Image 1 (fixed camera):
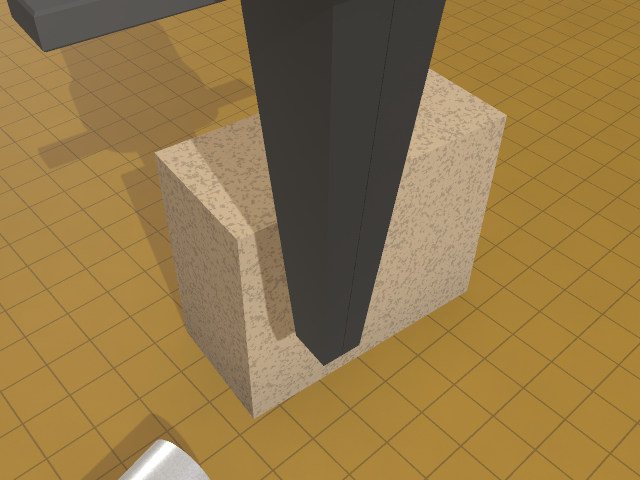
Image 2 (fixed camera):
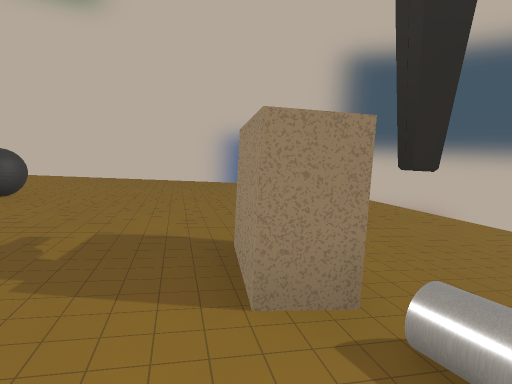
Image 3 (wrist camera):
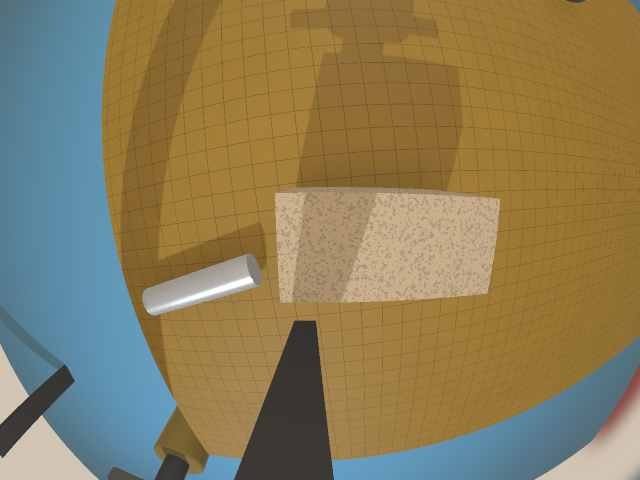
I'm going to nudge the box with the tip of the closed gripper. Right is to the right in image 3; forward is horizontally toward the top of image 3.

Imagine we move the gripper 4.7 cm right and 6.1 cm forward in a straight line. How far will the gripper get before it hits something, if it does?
About 2.8 cm
